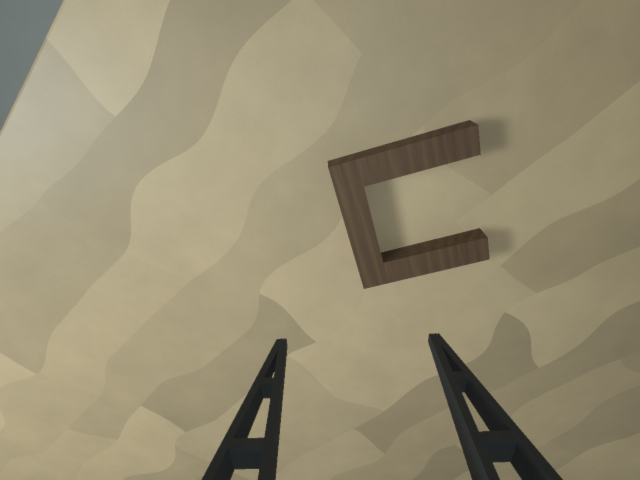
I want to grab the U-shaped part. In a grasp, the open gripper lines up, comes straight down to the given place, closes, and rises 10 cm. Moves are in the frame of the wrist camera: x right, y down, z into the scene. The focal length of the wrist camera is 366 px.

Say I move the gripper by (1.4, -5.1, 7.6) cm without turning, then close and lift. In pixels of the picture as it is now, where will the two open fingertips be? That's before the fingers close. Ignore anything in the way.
(321, 225) and (414, 221)

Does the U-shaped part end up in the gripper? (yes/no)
yes
